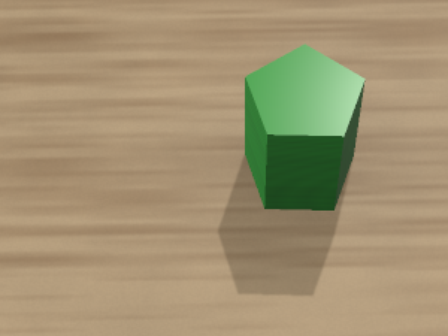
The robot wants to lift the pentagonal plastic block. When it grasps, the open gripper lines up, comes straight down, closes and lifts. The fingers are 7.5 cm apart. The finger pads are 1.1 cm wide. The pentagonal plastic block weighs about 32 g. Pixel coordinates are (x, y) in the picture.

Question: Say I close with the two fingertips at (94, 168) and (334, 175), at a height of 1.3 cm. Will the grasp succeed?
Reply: No.
